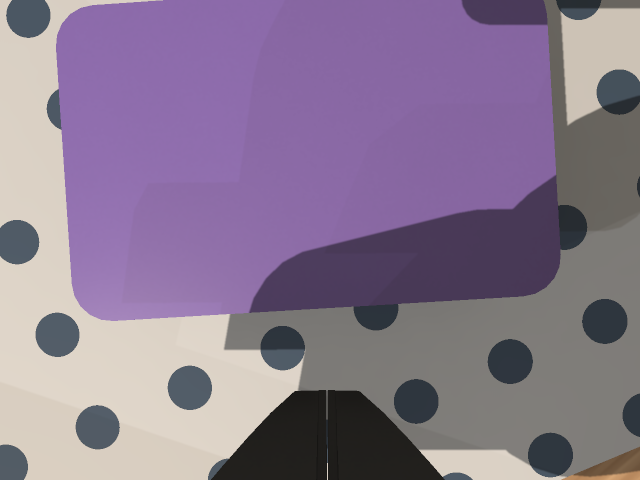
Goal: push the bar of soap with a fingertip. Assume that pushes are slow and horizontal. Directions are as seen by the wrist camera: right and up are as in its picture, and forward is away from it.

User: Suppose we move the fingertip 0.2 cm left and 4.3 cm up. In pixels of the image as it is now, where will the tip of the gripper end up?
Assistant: (315, 190)

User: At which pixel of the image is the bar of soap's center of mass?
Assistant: (309, 161)

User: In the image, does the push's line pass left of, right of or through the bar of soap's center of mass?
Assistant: Through it

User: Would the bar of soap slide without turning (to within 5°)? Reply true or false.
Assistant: true

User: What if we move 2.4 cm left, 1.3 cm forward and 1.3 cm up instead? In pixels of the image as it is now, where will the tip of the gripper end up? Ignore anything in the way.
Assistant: (224, 325)

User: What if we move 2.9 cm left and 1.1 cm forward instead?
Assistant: (200, 382)

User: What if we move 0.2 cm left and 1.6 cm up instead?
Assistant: (317, 319)

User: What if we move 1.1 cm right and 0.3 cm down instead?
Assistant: (378, 413)
